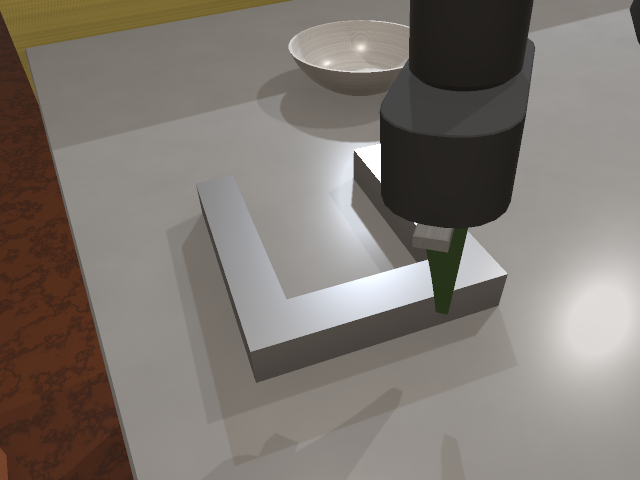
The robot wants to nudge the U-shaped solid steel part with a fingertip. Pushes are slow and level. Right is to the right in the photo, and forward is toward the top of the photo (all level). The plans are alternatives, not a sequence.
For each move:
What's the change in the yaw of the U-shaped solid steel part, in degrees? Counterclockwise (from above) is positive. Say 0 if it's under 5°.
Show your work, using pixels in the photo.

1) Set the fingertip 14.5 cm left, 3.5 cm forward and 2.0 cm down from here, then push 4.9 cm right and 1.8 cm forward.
Center of mass: (342, 253)
Path: (196, 292) to (276, 271)
Looking along the push, its line passes 0.1 cm right of the center of mass.
That leaves almost no lever to turn it.
Answer: 0

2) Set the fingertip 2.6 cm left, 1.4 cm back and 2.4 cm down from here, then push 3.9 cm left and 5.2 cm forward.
Center of mass: (342, 253)
Path: (394, 358) to (324, 291)
Looking along the push, its line passes 2.9 cm left of the center of mass.
Pushing on the left turns it clockwise.
Answer: -13

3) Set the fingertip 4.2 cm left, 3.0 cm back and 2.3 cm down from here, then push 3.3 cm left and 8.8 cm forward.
Center of mass: (342, 253)
Path: (367, 381) to (308, 268)
Looking along the push, its line passes 2.5 cm left of the center of mass.
Pushing on the left turns it clockwise.
Answer: -18

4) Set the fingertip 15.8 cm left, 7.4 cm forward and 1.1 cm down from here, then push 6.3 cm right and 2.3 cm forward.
Center of mass: (342, 253)
Path: (185, 242) to (280, 219)
Looking along the push, its line passes 4.0 cm left of the center of mass.
Pushing on the left turns it clockwise.
Answer: -13

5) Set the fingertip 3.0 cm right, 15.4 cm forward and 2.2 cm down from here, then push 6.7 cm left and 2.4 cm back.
Center of mass: (342, 253)
Path: (441, 182) to (360, 202)
Looking along the push, its line passes 5.0 cm right of the center of mass.
Pushing on the right turns it counterclockwise.
Answer: 14

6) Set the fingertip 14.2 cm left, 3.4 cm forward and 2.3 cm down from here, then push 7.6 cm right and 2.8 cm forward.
Center of mass: (342, 253)
Path: (202, 296) to (323, 264)
Looking along the push, its line passes 0.3 cm right of the center of mass.
That leaves almost no lever to turn it.
Answer: 0

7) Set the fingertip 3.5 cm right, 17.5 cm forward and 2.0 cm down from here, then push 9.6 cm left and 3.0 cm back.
Center of mass: (342, 253)
Path: (443, 166) to (327, 189)
Looking along the push, its line passes 7.5 cm right of the center of mass.
Pushing on the right turns it counterclockwise.
Answer: 23

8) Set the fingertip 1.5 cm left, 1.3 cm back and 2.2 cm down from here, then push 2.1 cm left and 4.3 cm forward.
Center of mass: (342, 253)
Path: (415, 354) to (372, 298)
Looking along the push, its line passes 0.2 cm left of the center of mass.
That leaves almost no lever to turn it.
Answer: 0
